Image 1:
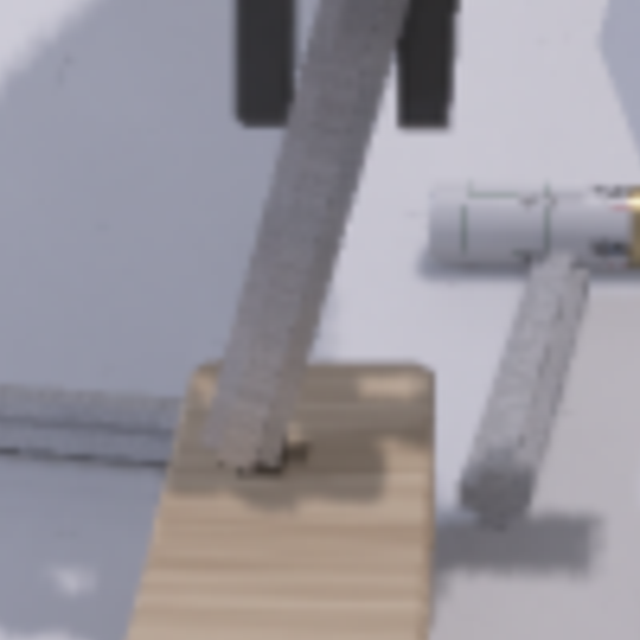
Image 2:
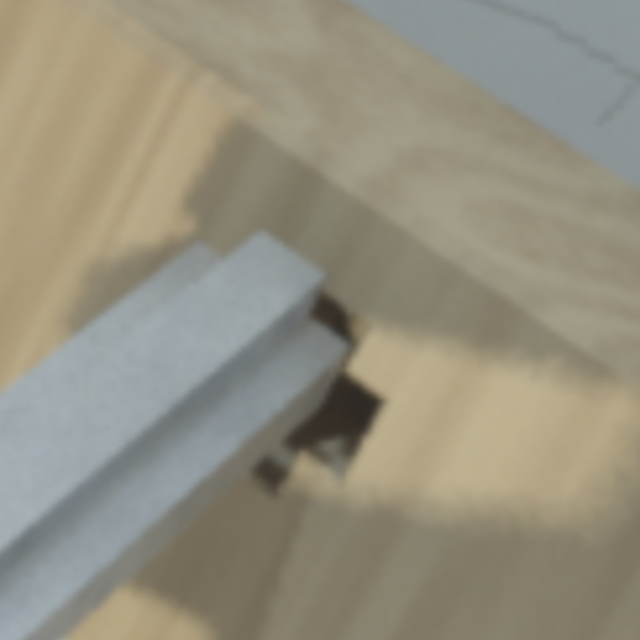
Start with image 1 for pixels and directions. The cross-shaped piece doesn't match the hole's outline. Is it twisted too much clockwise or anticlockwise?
clockwise
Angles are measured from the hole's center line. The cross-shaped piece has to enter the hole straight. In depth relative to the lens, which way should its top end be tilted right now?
Toward the lens
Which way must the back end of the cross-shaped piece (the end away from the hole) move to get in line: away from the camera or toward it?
Toward it
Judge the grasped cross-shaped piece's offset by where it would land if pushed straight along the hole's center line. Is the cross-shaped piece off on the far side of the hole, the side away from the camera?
No
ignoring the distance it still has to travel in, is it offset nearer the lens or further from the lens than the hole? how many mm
nearer the lens, 2.3 mm
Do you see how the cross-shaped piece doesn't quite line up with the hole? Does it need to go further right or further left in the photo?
It needs to go further right.
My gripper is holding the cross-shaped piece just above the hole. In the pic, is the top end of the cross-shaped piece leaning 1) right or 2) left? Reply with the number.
1
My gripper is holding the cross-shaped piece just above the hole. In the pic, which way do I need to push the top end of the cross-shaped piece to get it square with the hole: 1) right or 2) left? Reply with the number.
2
